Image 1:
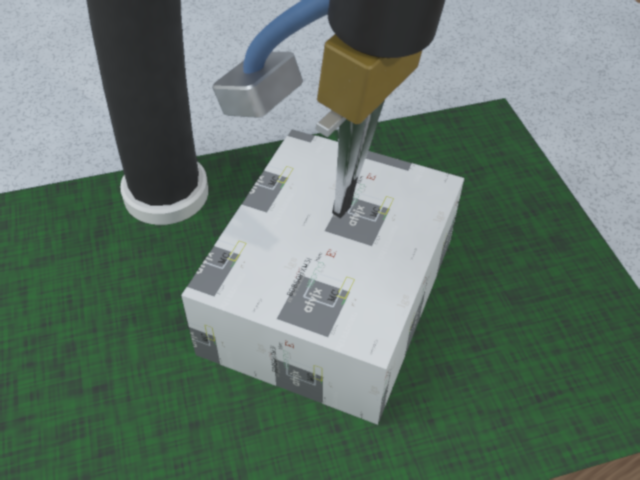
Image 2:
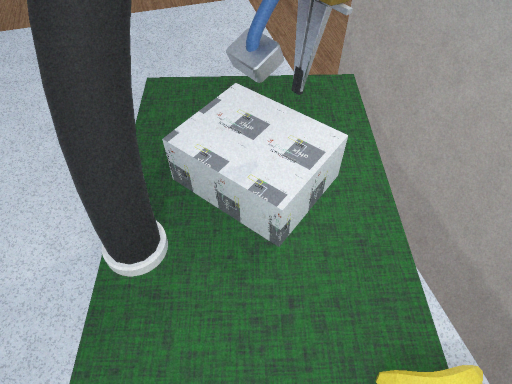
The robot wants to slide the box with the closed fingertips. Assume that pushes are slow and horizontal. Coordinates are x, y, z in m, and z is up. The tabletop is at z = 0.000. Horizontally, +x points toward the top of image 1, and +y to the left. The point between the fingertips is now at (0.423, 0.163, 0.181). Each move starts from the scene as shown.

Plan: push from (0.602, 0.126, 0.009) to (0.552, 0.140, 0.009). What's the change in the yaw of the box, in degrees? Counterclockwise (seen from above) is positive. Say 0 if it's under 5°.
0

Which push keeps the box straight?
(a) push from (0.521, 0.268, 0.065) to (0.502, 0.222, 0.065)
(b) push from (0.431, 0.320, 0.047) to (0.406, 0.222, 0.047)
(a)

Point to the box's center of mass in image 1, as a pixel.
(331, 265)
